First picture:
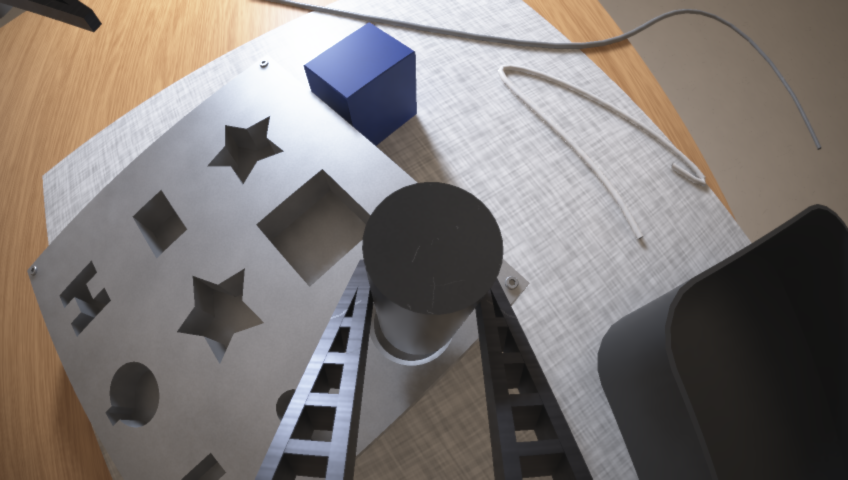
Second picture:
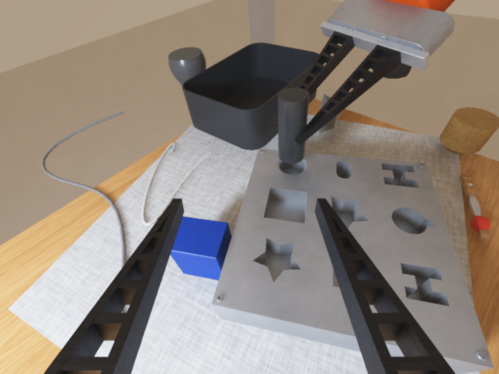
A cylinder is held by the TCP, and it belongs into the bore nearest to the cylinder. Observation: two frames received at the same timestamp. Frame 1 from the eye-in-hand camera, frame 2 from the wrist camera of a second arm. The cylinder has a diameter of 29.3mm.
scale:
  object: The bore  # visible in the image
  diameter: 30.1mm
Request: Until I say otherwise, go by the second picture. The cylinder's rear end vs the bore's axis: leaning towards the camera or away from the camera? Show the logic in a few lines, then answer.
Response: If it were straight, the cylinder would be seen about 48° from end-on
It's seen about 51° from end-on
Its rear end leans 51 - 48 = 3° away from the camera, so its lower end points towards the camera
=> Away

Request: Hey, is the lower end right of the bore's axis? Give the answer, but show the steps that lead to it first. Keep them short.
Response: Lower end at [291, 155], bore at [292, 164]
Gap along the axis ≈ 12.2 mm
Pushed straight in, it lands at [290, 163]
Its miss has a component of 1.9 px left
Scale that way ≈ 0.86 px/mm
Offset = 1.9 / 0.86 = 2.2 mm
=> No

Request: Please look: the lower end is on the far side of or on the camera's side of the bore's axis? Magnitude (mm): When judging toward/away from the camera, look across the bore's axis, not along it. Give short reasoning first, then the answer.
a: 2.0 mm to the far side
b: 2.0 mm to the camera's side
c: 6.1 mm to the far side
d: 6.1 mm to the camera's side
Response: Lower end at [291, 155], bore at [292, 164]
Gap along the axis ≈ 12.2 mm
Pushed straight in, it lands at [290, 163]
Its miss has a component of 1.2 px away from the camera
Scale that way ≈ 0.59 px/mm
Offset = 1.2 / 0.59 = 2.0 mm
=> a
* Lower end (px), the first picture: [418, 314]
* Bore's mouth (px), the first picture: [411, 322]
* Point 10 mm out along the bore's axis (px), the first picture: [410, 316]
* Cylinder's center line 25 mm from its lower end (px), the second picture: [292, 137]
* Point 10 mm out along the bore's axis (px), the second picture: [293, 158]
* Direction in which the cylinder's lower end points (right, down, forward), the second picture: [0.09, 0.70, 0.71]
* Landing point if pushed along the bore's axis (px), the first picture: [419, 321]
